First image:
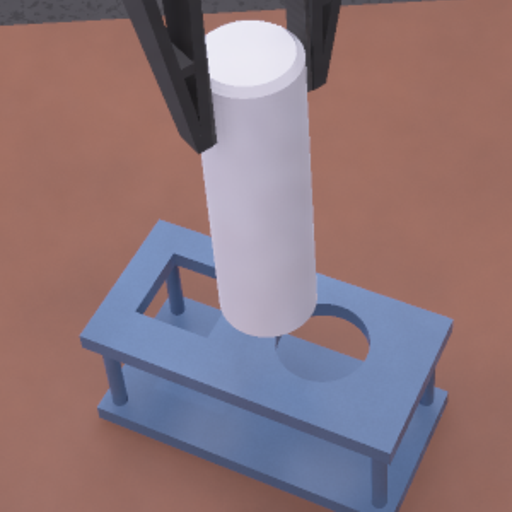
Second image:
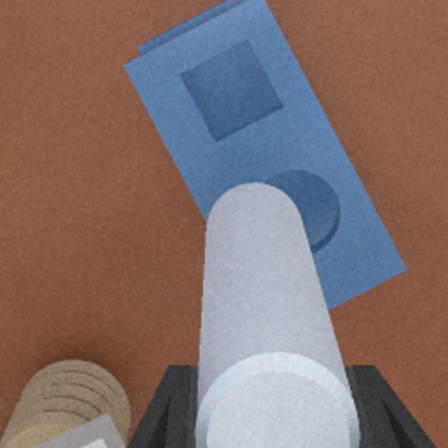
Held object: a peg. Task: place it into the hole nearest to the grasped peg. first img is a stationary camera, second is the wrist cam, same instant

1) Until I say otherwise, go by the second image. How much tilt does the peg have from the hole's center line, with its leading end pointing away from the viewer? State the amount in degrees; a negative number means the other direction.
+1

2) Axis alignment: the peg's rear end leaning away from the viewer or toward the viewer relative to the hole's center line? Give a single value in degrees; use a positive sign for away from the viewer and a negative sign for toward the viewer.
-1

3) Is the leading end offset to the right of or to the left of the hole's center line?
left

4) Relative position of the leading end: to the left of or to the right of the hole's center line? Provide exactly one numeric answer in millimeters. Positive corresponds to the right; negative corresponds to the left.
-13.3

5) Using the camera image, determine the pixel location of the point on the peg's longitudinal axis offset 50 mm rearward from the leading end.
(263, 312)

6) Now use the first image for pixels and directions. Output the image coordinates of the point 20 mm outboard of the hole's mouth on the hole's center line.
(320, 300)

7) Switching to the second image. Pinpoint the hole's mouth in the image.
(296, 213)

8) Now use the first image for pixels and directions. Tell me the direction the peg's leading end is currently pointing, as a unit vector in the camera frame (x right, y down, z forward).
[0.04, 0.72, 0.69]

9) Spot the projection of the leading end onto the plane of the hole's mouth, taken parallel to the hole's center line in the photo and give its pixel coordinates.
(273, 355)

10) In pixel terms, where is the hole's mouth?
(322, 341)

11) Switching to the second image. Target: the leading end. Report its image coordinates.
(254, 228)

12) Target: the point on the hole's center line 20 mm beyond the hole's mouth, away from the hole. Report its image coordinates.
(302, 238)

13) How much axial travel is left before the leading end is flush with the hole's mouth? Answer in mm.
25.8 mm

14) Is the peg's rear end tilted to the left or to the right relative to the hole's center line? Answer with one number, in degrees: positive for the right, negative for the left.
+1

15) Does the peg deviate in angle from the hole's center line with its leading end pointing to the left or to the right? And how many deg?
left, 1°

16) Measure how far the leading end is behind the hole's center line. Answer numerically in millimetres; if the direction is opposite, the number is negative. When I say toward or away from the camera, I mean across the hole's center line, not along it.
-7.5

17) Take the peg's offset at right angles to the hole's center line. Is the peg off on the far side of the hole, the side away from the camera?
No

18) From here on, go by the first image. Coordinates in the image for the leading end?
(268, 302)

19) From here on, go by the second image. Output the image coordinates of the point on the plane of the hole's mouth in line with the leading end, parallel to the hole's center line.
(251, 196)

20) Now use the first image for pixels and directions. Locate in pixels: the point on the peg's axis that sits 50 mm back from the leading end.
(258, 180)
